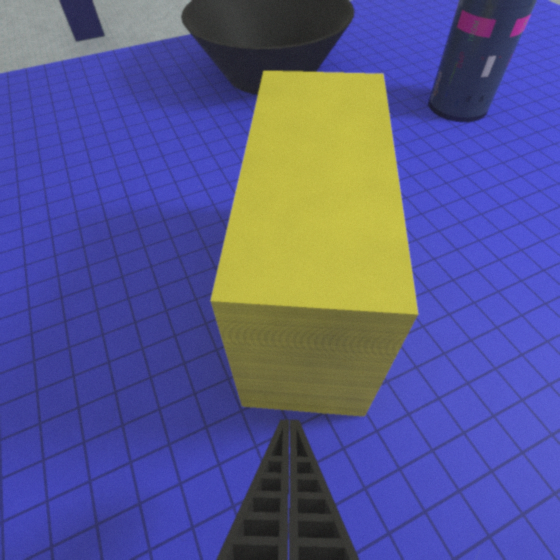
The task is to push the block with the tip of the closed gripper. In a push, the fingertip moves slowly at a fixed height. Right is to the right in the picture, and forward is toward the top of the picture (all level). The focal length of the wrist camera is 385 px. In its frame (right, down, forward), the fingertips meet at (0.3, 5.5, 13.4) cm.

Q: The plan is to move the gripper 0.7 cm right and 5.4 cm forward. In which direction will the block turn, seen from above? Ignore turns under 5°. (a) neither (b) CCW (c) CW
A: a

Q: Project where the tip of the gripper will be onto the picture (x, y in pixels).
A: (304, 307)

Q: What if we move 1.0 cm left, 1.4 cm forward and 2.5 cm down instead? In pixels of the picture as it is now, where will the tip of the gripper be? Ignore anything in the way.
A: (265, 419)

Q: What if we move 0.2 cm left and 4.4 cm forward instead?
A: (283, 327)

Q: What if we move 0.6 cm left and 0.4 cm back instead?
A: (272, 449)

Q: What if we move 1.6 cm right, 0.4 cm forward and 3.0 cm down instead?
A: (326, 446)
